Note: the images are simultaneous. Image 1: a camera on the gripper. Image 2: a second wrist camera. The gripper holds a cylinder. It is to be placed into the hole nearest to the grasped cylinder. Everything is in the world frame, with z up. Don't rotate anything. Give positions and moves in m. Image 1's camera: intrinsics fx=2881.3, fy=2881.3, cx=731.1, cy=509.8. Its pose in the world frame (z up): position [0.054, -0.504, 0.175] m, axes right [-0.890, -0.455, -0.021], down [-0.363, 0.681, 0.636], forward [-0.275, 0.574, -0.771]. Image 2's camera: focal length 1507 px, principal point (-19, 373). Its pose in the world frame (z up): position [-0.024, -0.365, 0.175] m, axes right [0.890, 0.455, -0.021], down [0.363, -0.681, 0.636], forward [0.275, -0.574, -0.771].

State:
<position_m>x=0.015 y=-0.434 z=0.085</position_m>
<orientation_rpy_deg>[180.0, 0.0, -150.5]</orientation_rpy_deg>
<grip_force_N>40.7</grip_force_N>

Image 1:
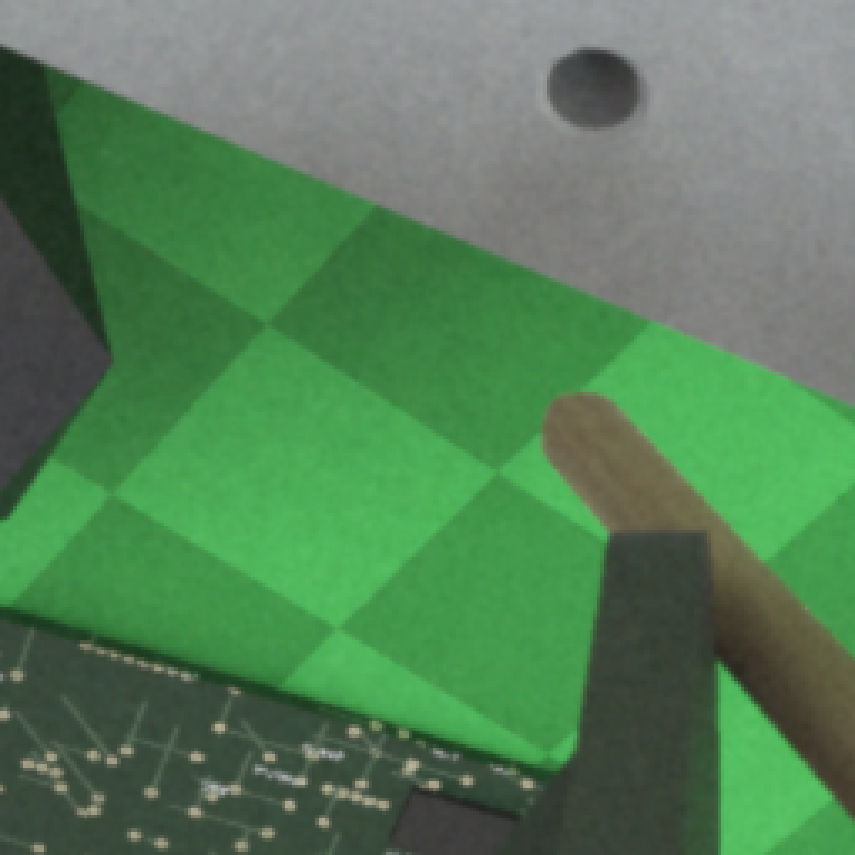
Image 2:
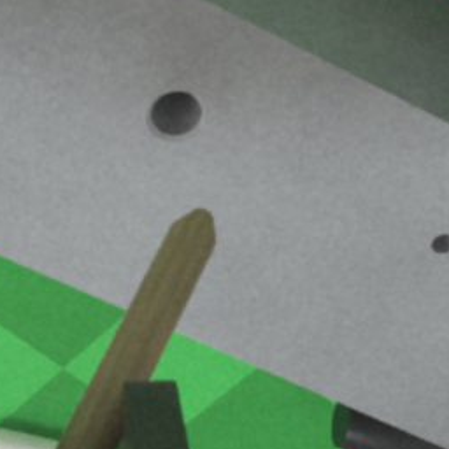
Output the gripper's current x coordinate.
0.015 m

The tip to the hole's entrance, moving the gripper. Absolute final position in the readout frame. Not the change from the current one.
x=0.017 y=-0.437 z=0.061

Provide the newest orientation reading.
[180.0, 0.0, -150.5]

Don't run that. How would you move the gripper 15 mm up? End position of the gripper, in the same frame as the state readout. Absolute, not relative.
x=0.015 y=-0.434 z=0.100
